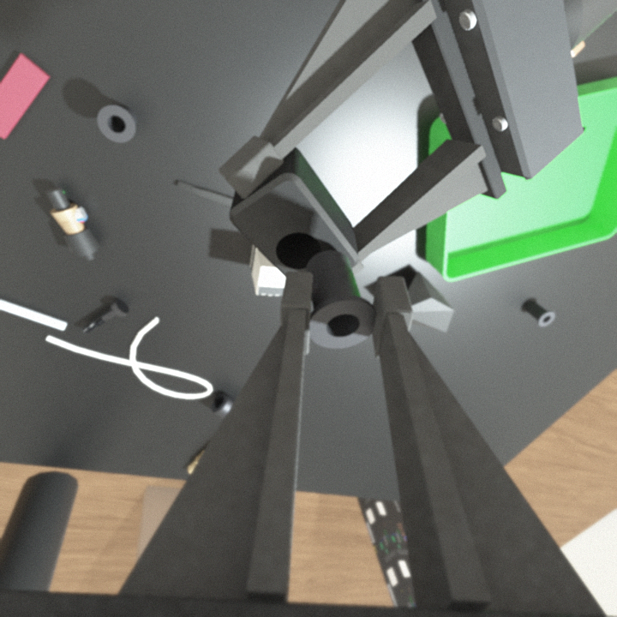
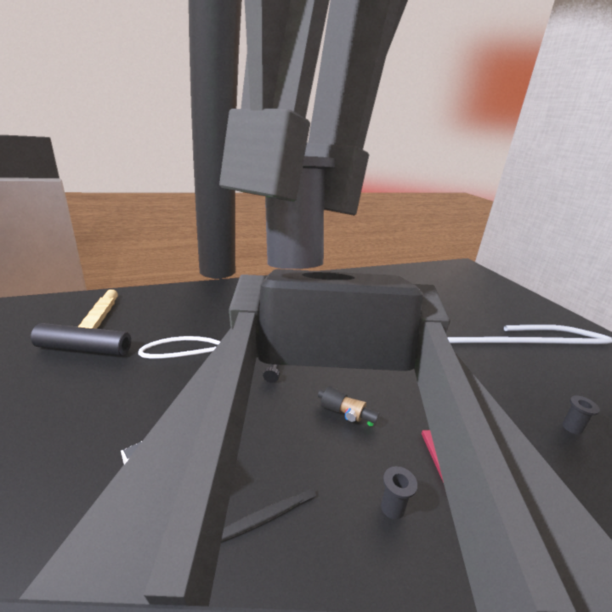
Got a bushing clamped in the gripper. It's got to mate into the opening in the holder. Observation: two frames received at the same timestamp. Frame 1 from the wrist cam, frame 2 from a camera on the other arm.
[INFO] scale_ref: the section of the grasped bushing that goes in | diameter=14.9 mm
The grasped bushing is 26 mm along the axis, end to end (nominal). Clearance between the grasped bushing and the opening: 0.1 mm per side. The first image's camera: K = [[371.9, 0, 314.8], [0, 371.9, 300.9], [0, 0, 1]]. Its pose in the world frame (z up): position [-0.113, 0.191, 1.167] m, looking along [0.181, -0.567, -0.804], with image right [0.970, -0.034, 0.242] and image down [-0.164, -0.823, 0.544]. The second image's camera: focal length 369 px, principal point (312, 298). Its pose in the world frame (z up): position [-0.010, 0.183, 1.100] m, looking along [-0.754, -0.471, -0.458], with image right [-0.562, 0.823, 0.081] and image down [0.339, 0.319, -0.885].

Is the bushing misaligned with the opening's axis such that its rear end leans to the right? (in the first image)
Yes

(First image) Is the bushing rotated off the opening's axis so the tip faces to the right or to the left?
Left

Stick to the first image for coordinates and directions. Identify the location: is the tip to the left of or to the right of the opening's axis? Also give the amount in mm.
Right, 9.6 mm

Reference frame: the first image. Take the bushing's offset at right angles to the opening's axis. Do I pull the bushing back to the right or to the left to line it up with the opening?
left

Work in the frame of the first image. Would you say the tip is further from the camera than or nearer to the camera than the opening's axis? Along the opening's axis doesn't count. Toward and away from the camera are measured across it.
Further

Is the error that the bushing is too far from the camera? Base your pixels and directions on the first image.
Yes
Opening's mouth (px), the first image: (298, 251)
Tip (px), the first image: (328, 268)
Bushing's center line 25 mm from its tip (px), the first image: (342, 323)
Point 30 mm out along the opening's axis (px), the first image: (298, 317)
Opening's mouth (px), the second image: (328, 275)
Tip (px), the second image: (295, 263)
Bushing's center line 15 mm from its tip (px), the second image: (294, 205)
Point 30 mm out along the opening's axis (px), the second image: (335, 164)
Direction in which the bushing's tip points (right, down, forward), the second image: [0.00, 0.96, 0.29]
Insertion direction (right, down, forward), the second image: [-0.06, 0.98, 0.20]
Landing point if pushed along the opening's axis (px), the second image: (294, 277)
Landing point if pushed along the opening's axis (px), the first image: (327, 261)

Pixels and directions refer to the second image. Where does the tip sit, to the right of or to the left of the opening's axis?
Left
